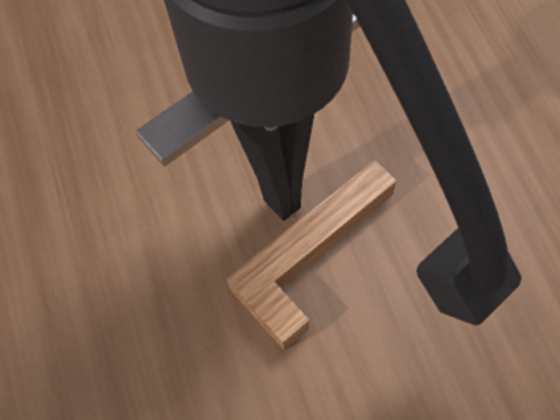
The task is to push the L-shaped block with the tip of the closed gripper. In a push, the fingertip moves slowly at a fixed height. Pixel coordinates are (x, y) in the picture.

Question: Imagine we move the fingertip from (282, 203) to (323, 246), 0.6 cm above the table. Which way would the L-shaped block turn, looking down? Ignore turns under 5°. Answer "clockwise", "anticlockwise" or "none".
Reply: clockwise
